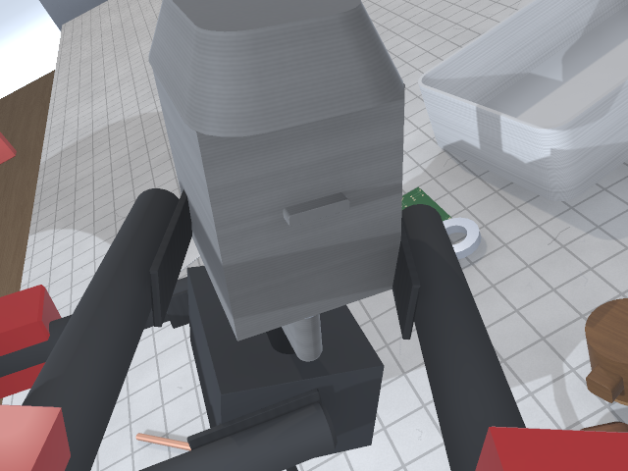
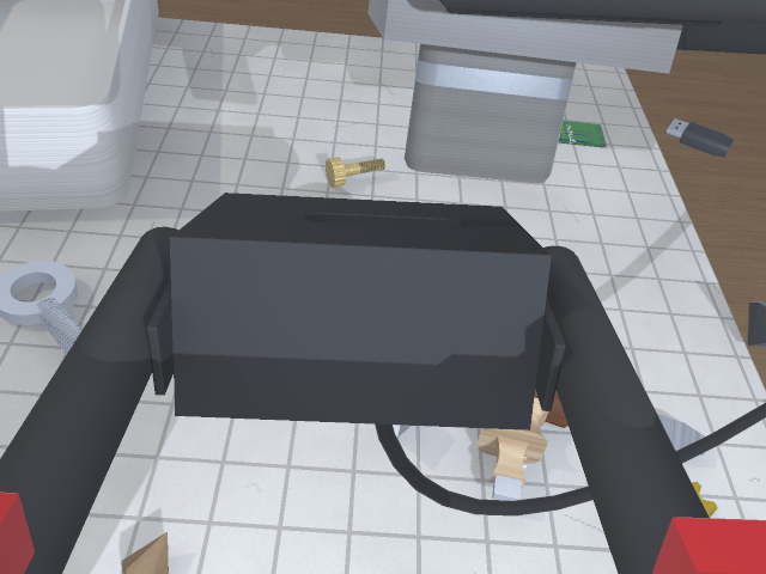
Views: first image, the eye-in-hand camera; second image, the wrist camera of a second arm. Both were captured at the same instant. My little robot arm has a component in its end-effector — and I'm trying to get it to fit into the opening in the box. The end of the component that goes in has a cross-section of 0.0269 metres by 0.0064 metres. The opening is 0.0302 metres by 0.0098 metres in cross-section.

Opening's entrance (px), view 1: (278, 320)
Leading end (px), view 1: (294, 327)
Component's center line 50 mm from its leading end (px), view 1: (274, 155)
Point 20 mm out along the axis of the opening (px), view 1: (281, 261)
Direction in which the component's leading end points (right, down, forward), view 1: [0.06, 0.81, 0.58]
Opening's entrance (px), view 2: (386, 220)
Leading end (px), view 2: (476, 172)
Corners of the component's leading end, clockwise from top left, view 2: (406, 161), (539, 174), (548, 184), (409, 171)
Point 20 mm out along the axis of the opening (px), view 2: (392, 108)
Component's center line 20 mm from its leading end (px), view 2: (497, 58)
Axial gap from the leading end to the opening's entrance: 10 mm
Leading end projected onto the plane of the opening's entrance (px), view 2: (472, 225)
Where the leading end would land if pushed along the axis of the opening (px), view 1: (292, 355)
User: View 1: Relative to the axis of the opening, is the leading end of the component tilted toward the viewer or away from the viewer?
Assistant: Away
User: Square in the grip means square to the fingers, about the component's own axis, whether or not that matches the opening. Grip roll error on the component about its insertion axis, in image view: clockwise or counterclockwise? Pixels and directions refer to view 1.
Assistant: counterclockwise
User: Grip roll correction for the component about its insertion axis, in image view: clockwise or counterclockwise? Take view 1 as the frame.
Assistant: clockwise
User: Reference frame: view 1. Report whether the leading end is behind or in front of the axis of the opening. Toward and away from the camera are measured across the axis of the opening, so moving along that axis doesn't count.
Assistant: In front
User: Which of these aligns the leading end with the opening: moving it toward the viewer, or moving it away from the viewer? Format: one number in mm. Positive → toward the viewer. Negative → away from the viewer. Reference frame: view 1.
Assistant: -15
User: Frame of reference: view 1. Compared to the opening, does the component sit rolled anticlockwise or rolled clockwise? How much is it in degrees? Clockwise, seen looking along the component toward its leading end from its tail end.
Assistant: Anticlockwise, 4°
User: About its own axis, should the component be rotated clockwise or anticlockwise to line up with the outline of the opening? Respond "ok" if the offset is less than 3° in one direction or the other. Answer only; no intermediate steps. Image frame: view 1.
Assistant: Clockwise
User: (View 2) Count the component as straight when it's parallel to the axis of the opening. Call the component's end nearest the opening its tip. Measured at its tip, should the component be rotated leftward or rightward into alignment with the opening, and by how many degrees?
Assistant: Rightward, 5°
